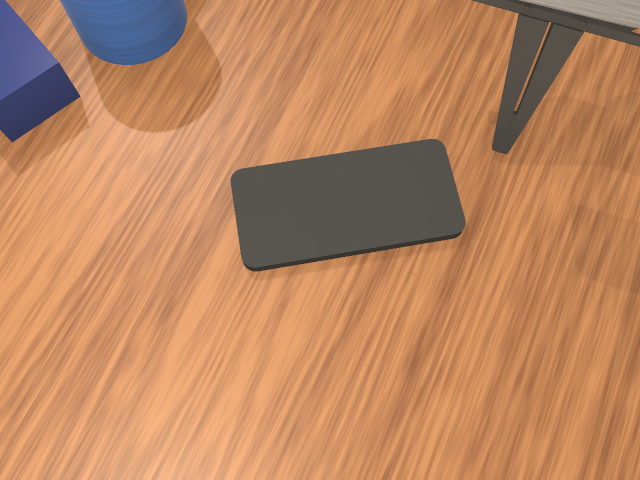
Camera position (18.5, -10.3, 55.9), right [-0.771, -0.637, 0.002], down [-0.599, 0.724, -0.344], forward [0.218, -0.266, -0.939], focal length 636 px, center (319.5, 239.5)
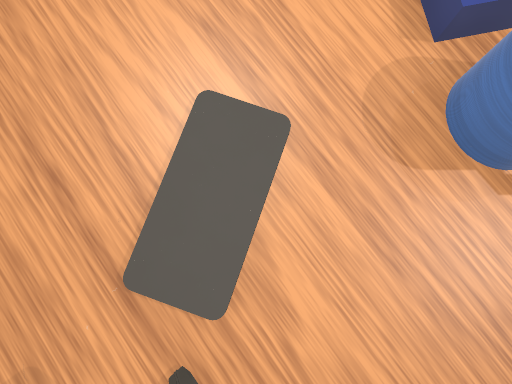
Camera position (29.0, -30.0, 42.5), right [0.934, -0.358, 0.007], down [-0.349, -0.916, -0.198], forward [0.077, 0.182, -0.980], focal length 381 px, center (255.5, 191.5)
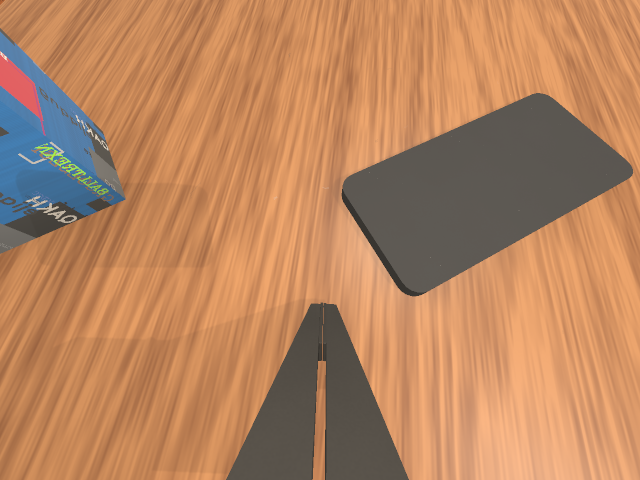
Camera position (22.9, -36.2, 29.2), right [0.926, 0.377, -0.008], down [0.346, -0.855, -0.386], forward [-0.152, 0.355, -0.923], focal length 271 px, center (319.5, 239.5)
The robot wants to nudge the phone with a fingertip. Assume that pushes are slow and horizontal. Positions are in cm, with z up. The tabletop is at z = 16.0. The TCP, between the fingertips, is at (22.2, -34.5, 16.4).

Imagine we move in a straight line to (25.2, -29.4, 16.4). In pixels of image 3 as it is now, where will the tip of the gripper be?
(413, 237)

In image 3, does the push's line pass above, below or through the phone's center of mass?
Through it

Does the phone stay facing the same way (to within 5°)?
Yes
